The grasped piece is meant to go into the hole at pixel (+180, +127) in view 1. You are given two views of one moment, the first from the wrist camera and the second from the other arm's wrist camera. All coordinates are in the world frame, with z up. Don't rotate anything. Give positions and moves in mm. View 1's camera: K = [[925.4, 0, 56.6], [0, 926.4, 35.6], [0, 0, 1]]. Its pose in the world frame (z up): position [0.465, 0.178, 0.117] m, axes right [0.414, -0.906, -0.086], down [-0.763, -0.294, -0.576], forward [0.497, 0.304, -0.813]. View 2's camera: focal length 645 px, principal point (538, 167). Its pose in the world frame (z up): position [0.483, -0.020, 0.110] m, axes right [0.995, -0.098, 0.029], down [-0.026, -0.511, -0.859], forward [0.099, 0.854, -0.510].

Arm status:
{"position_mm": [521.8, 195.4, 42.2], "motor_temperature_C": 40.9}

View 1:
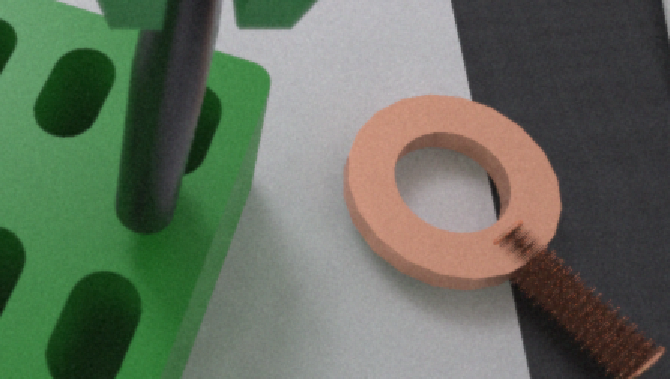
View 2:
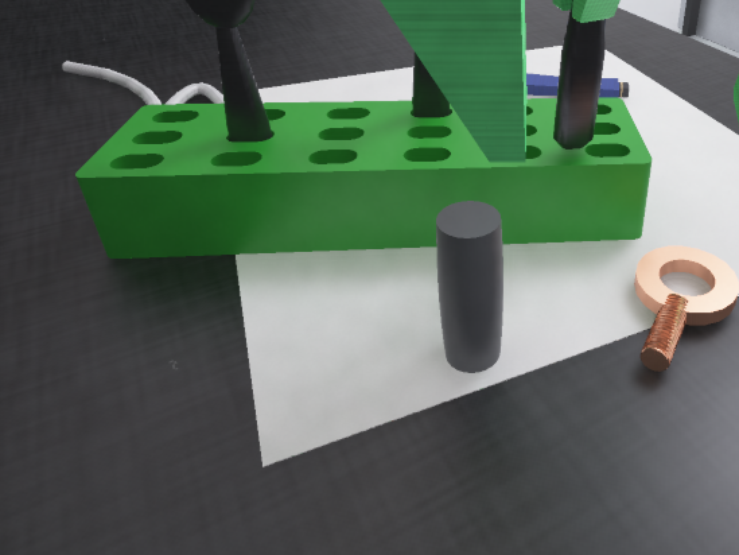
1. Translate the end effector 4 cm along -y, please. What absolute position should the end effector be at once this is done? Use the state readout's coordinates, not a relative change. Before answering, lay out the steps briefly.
Now at [521.8, 195.4, 42.2]
Move by [0.0, -40.0, 0.0]
x: 521.8 + 0.0 = 521.8
y: 195.4 - 40.0 = 155.4
z: 42.2 + 0.0 = 42.2
=> [521.8, 155.4, 42.2]

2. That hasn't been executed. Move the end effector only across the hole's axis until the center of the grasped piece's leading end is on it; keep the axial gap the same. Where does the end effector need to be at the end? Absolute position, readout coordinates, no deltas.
[536.2, 195.4, 42.2]
